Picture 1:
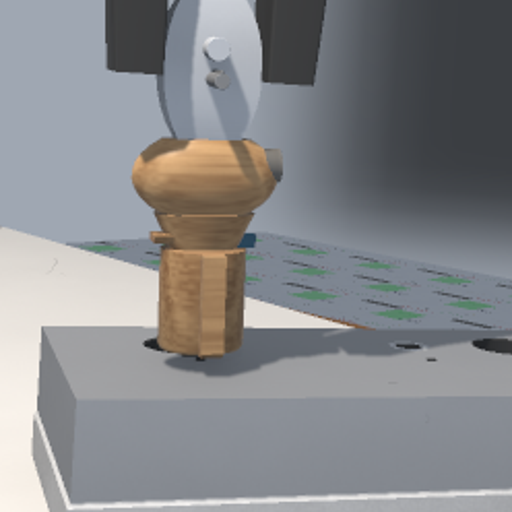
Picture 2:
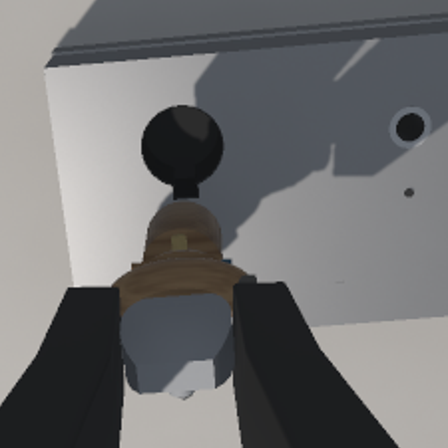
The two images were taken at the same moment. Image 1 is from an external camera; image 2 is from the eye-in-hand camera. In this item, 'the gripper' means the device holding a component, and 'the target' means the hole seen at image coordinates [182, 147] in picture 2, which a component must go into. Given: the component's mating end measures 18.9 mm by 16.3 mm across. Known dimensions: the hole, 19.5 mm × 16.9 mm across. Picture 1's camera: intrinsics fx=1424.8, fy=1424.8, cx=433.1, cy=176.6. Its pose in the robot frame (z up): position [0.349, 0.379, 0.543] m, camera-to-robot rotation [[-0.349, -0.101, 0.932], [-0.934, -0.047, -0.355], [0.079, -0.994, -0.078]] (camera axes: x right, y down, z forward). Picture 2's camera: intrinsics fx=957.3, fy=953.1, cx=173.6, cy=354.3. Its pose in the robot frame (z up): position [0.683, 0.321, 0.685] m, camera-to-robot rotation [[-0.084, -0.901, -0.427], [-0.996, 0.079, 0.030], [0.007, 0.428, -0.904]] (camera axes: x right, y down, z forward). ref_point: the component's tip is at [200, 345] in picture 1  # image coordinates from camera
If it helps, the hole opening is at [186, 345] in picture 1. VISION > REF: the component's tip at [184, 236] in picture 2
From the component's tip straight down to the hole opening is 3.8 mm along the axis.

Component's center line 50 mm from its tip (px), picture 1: [208, 86]
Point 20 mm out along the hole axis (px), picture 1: [193, 248]
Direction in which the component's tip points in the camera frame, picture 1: [-0.05, 0.99, 0.10]
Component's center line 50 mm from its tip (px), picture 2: [178, 332]
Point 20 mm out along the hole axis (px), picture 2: [183, 170]
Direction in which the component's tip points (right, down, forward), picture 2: [0.03, -0.44, 0.90]
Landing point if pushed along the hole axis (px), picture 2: [183, 230]
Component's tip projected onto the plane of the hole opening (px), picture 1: [198, 365]
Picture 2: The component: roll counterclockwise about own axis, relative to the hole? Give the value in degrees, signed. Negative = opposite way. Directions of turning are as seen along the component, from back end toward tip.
+0.7
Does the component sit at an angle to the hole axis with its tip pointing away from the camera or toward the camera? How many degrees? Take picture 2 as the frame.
Toward, 0.8°
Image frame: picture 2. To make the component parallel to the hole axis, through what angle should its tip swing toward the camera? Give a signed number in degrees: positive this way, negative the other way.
-0.8
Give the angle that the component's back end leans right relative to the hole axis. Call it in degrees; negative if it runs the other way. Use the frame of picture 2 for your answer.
-2.1
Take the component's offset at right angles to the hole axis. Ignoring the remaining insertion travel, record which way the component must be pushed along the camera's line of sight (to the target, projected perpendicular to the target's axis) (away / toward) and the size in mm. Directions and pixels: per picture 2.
Toward, 19 mm
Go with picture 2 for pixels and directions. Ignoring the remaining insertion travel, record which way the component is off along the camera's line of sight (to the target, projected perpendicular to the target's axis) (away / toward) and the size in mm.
Away, 19 mm
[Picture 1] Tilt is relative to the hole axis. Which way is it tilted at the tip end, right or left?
right
